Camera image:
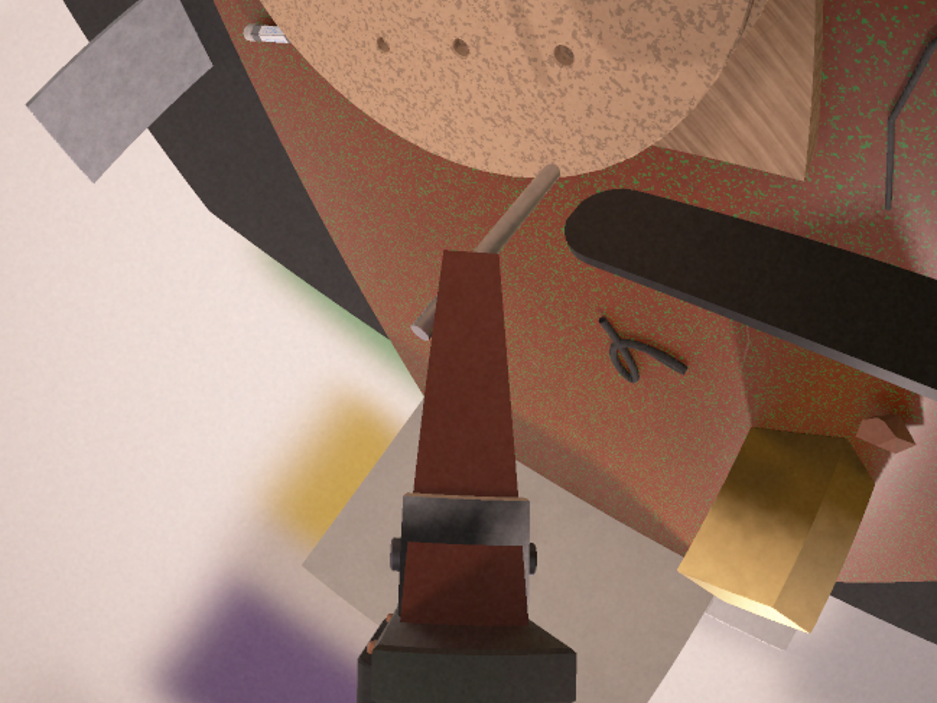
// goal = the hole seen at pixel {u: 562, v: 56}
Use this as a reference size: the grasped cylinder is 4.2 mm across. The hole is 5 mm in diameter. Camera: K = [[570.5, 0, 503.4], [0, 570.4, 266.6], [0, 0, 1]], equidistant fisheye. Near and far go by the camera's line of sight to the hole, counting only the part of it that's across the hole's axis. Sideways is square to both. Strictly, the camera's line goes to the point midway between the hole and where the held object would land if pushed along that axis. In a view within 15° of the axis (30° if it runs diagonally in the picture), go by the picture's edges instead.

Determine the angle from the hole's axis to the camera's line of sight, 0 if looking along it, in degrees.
44°
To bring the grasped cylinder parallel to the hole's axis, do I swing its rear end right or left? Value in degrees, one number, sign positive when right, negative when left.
-1
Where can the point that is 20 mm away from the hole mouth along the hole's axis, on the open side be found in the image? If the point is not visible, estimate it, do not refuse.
(507, 106)
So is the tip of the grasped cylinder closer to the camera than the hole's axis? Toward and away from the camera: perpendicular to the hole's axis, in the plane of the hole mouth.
no
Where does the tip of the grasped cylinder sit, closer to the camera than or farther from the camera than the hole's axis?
farther
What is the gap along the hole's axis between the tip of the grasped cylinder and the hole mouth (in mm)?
6.9 mm
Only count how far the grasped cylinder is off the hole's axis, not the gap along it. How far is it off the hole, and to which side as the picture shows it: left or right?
15.9 mm to the right
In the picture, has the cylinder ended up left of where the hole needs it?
No
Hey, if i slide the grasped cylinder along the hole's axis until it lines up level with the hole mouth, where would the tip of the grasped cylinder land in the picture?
(570, 150)
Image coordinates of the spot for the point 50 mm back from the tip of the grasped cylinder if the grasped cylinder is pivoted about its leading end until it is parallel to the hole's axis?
(415, 327)
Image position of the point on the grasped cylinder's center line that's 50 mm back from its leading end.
(424, 327)
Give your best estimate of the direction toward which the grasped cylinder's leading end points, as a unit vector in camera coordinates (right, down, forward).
[0.53, -0.68, 0.50]
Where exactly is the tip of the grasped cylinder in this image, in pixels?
(555, 167)
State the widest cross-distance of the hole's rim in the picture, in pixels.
24 px
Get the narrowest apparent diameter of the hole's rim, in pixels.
17 px
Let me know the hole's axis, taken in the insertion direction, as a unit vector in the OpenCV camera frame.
[0.57, -0.69, 0.45]
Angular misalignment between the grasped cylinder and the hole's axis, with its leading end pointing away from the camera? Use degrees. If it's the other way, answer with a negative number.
4
